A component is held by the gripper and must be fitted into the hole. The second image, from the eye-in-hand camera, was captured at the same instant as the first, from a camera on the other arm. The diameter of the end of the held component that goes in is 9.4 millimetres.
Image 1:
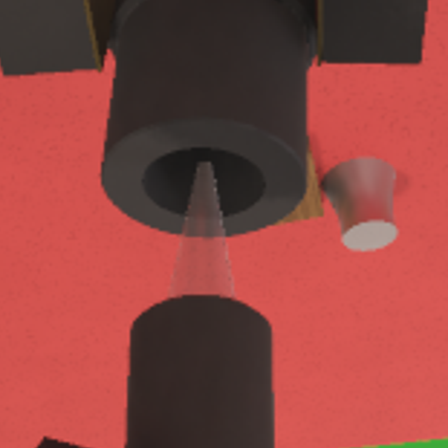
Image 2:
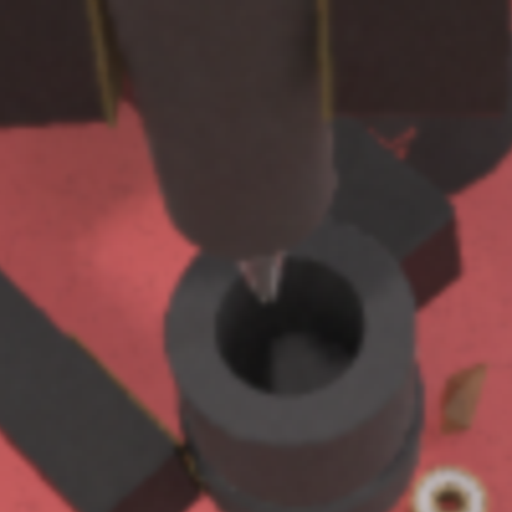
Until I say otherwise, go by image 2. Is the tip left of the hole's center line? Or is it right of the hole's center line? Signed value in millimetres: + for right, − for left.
-2.0
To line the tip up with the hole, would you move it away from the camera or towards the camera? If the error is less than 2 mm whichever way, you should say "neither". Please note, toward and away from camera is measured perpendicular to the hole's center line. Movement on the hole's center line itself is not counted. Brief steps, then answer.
Image 2: tip at (265, 293), hole at (289, 325)
Image 1: tip at (204, 165), hole at (203, 184)
Let g be the gap along the axis, d the offset away from image 2's camera, and s the offset to the right in image 2
s ≈ -2.0 mm
In image 2 it looks 3.9 mm out along the axis: 0.36 g + 0.93 d + 0.01 s = 3.9
In image 1 it looks -2.5 mm out along the axis: 0.81 g - 0.52 d + 0.25 s = -2.5
Solving: g = 0.2 mm, d = 4.1 mm
Final answer: towards
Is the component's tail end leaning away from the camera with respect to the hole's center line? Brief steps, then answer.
If it were straight, the component would be seen about 22° from end-on
It's seen about 25° from end-on
Its tail end leans 25 - 22 = 3° away from the camera, so its tip points towards the camera
Final answer: yes
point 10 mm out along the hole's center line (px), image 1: (200, 246)
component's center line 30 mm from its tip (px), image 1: (200, 367)
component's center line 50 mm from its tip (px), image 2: (225, 48)
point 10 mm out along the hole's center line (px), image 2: (284, 292)
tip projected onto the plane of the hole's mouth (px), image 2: (266, 294)
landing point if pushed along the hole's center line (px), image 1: (205, 164)
